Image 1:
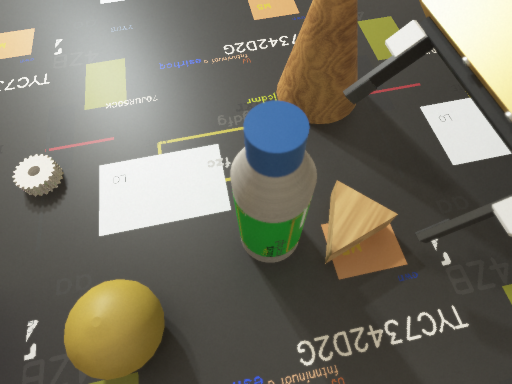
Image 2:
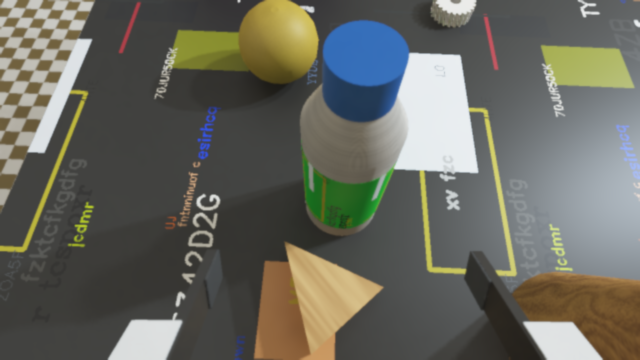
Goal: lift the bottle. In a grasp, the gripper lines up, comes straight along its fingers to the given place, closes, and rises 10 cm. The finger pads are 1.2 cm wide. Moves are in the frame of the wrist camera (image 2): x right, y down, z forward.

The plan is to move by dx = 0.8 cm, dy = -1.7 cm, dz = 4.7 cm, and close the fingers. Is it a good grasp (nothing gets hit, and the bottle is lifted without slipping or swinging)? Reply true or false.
false
